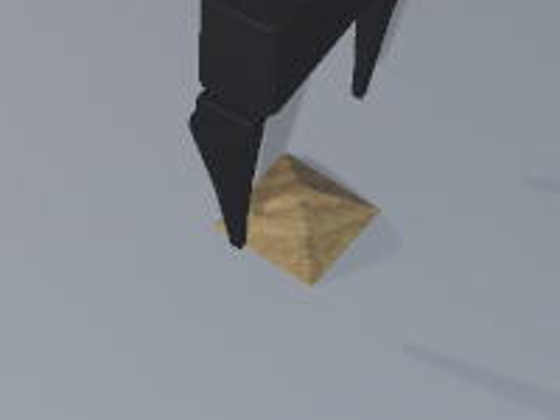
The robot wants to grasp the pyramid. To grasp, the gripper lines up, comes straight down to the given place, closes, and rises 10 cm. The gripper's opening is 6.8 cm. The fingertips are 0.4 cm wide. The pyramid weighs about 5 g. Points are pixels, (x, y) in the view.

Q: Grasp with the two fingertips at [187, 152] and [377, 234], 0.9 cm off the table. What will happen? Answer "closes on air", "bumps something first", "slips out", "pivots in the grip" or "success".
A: slips out
